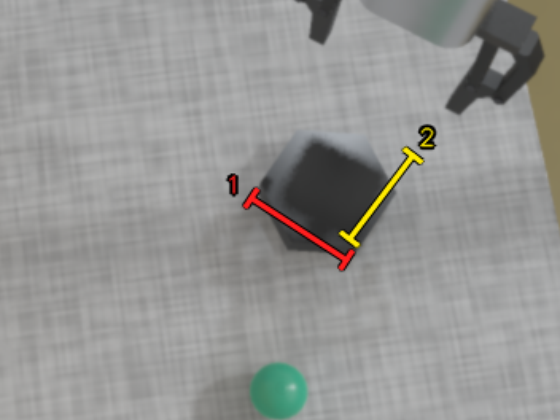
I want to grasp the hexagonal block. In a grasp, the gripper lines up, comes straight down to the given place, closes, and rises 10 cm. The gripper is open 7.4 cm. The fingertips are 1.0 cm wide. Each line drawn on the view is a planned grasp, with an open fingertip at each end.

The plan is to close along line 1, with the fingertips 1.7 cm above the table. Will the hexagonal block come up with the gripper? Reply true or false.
false
